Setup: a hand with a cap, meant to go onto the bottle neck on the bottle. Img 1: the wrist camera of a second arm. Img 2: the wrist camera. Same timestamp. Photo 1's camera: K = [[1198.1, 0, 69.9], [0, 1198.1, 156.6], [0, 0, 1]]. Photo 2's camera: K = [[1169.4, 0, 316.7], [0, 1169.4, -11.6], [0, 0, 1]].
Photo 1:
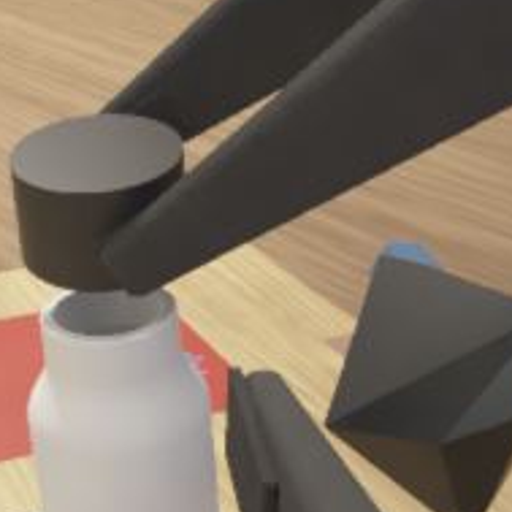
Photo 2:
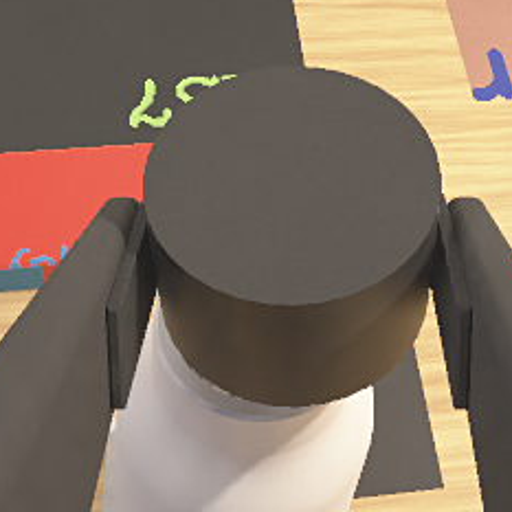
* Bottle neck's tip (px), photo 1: [108, 308]
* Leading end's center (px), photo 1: [104, 247]
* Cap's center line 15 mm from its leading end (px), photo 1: [97, 172]
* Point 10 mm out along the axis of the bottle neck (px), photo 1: [102, 257]
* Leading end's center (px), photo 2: [294, 282]
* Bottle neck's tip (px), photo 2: [258, 320]
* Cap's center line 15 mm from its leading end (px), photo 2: [292, 199]
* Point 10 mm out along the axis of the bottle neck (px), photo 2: [266, 272]
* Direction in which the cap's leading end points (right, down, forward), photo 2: [0.00, 0.73, 0.68]
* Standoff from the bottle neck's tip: 10 mm
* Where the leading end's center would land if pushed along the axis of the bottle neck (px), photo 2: [285, 331]
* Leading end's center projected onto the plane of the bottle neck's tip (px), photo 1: [110, 299]
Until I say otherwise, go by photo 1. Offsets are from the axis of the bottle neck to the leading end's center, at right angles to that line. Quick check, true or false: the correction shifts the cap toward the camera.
True
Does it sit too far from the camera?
Yes.
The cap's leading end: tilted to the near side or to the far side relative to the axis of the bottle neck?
Far side
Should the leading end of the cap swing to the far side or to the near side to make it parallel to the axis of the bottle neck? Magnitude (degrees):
Near side, 7°
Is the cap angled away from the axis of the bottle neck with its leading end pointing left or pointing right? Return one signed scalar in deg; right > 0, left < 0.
-1
